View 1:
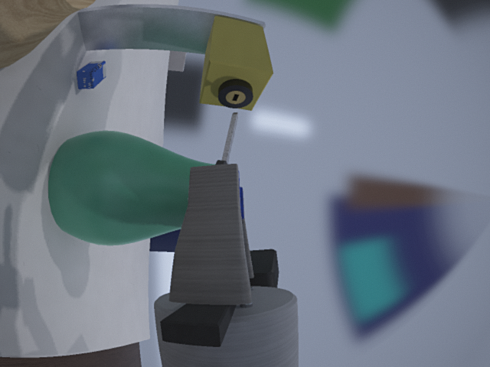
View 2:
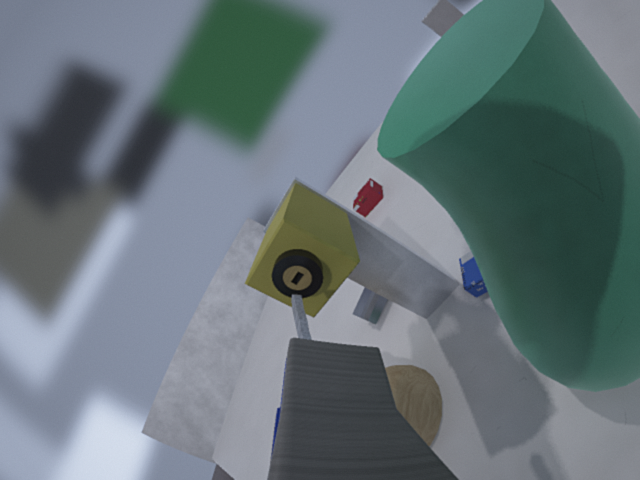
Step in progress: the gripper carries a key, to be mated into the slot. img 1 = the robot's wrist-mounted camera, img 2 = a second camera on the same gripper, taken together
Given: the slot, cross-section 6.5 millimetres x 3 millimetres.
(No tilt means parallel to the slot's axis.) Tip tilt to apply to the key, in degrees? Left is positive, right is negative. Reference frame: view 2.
-12°
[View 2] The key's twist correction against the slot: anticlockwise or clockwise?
The twist correction is clockwise.
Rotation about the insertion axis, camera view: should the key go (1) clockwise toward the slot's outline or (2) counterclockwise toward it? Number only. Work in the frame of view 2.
1
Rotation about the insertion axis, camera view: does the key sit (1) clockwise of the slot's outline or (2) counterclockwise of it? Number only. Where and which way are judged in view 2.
2
